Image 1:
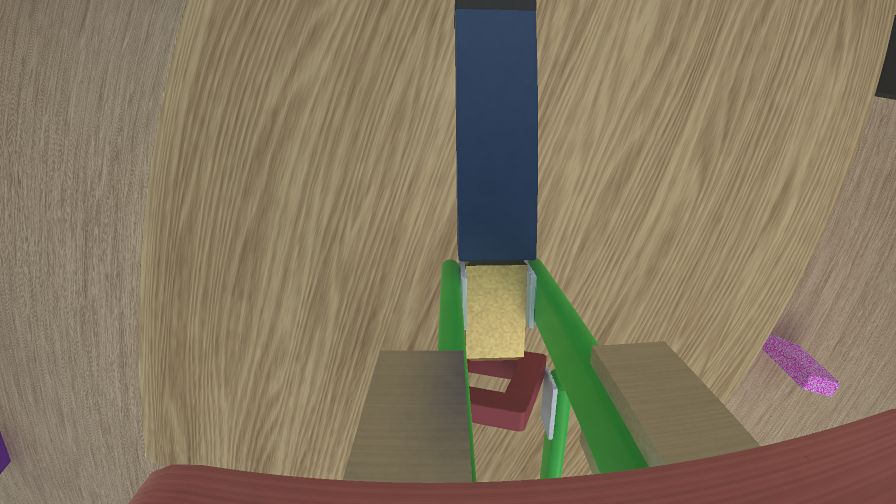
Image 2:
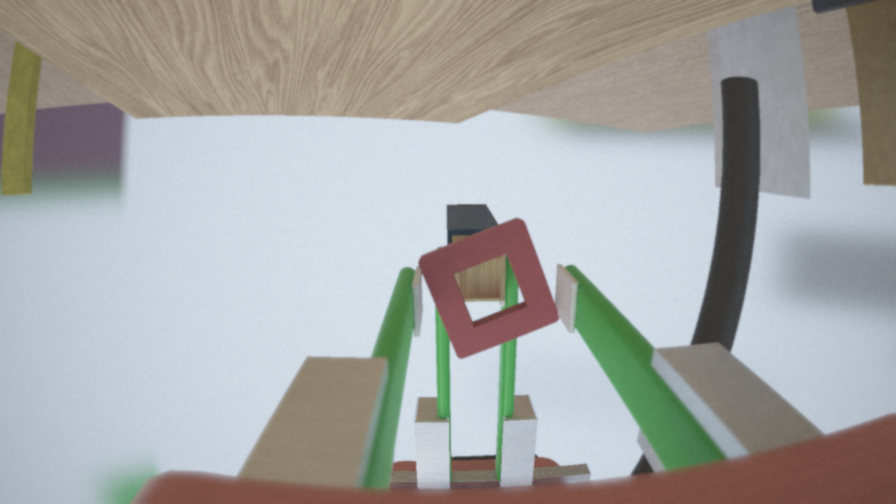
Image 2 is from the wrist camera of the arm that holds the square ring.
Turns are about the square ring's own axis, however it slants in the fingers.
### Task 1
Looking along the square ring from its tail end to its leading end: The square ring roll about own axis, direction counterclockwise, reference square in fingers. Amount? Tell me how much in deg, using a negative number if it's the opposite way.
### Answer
21
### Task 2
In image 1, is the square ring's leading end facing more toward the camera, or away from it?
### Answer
toward
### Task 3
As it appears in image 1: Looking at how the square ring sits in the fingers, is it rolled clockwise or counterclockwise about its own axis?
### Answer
clockwise
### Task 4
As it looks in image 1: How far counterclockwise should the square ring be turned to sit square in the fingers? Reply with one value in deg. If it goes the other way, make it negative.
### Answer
21
